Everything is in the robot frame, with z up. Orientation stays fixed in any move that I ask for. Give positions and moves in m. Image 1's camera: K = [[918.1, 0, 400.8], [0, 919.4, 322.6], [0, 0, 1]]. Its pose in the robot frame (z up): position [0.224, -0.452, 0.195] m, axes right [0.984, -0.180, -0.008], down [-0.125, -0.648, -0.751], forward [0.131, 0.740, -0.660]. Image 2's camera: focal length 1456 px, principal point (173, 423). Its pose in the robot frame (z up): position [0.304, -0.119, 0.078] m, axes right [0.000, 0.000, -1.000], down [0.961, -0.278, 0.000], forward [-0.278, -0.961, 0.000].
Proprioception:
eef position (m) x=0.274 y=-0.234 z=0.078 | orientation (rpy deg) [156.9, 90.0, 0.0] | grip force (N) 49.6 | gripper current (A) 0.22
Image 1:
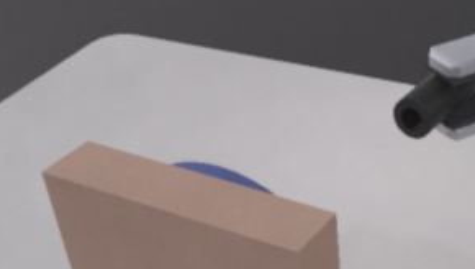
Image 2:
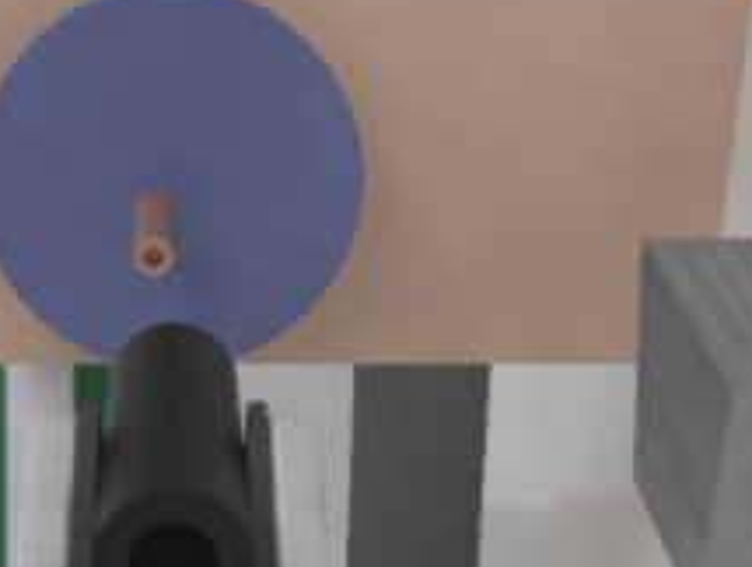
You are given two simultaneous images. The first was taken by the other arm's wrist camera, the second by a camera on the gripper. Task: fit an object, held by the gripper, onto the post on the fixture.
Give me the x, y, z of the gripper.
x=0.274 y=-0.234 z=0.078

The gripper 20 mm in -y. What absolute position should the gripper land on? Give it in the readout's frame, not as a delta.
x=0.274 y=-0.254 z=0.078
